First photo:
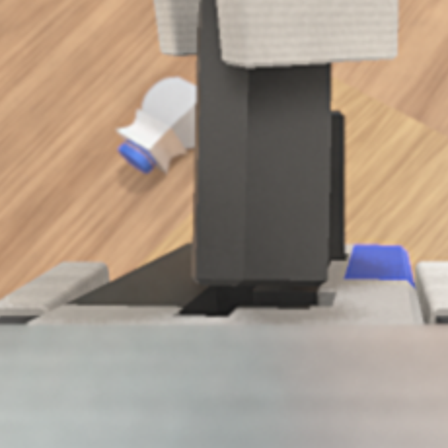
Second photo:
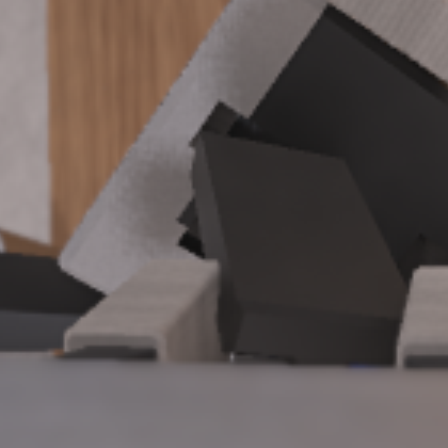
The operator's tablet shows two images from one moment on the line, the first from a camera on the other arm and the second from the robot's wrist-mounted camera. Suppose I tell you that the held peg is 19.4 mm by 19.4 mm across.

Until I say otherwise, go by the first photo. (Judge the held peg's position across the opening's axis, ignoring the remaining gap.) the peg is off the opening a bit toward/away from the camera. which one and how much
away, 2 mm
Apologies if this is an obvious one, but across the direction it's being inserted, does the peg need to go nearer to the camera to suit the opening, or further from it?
nearer
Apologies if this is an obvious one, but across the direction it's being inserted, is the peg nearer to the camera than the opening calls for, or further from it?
further
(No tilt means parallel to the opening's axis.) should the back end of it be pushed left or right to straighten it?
left
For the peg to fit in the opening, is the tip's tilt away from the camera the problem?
No
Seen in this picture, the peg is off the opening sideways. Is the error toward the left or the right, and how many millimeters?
Toward the left, 1 mm
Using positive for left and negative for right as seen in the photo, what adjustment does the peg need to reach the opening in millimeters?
-1 mm
